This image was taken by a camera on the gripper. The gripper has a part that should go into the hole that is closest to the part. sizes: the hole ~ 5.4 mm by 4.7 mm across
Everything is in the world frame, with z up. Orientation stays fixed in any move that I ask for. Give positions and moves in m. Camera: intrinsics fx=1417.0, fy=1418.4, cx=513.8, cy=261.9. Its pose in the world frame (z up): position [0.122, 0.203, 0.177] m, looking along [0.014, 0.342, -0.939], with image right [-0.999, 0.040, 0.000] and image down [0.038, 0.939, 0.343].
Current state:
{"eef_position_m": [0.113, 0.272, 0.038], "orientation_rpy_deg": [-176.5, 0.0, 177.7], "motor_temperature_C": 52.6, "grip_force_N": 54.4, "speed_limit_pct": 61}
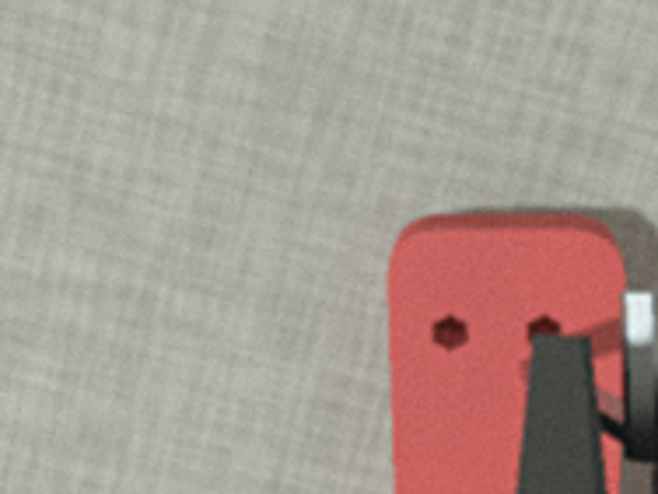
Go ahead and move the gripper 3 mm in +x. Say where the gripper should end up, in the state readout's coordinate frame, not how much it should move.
[0.116, 0.272, 0.038]
